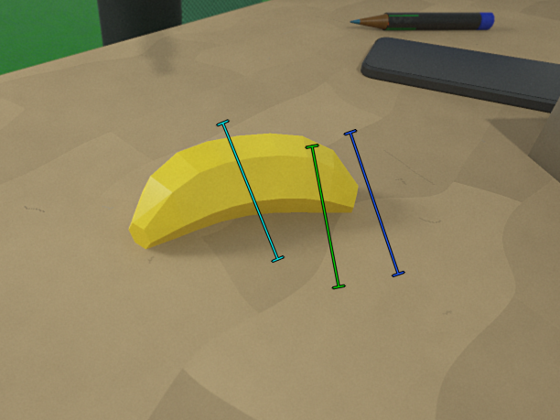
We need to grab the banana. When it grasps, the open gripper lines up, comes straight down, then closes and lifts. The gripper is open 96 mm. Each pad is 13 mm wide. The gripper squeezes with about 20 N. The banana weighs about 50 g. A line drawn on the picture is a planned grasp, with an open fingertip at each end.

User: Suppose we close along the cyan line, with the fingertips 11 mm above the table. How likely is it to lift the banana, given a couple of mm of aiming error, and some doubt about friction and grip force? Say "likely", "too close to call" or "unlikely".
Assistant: likely
